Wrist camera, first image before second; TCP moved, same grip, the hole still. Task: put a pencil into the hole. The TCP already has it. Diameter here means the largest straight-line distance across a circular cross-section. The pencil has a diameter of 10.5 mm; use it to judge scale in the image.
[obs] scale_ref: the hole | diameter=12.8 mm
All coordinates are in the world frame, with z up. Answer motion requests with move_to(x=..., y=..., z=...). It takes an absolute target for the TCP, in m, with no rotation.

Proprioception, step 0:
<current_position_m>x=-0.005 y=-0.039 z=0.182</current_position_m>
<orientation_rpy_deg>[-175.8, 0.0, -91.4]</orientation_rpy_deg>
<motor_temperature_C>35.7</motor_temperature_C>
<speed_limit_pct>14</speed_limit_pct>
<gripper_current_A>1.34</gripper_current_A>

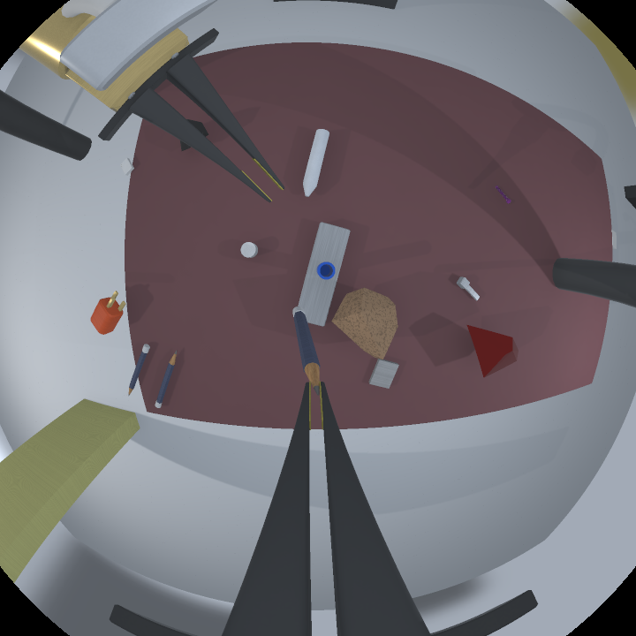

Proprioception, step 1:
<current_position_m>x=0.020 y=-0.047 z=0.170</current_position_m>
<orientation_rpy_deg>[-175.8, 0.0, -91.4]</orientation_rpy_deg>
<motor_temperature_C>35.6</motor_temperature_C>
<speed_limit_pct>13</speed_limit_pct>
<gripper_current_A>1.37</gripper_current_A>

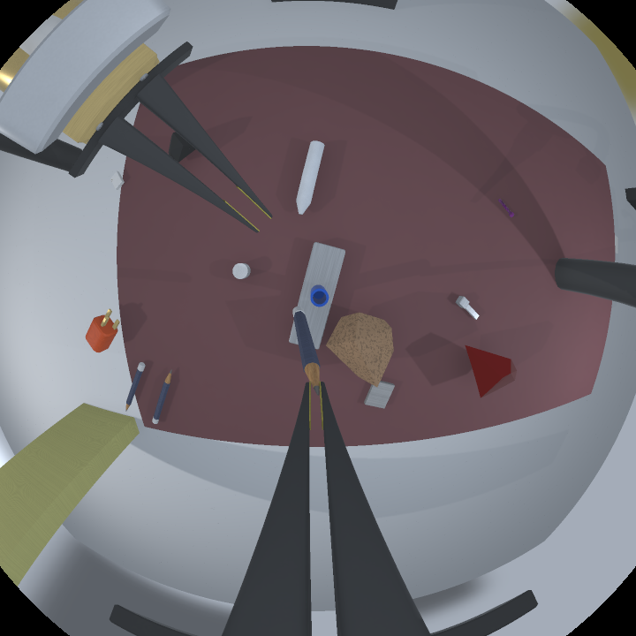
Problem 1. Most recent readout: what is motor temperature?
35.6 C

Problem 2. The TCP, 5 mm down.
move_to(x=0.020, y=-0.047, z=0.165)
